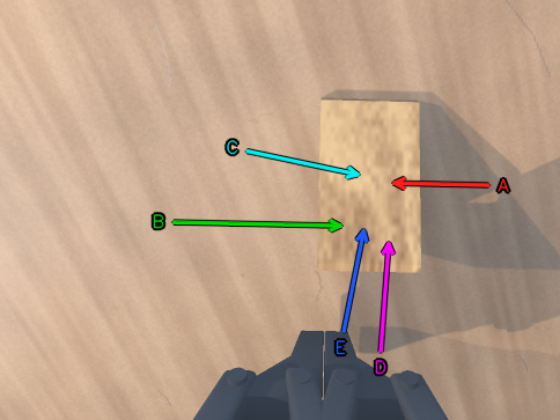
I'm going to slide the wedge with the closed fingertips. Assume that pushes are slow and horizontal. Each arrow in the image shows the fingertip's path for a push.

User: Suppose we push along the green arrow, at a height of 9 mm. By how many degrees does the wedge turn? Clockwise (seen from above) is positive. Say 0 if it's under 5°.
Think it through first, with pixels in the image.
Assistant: The push goes from (174, 222) to (340, 225).
In the image, it goes mostly right.
The center of mass is at (366, 194).
The push's line passes below the center of mass.
Pushing right, below the center of mass, turns it counterclockwise.
Answer: -26
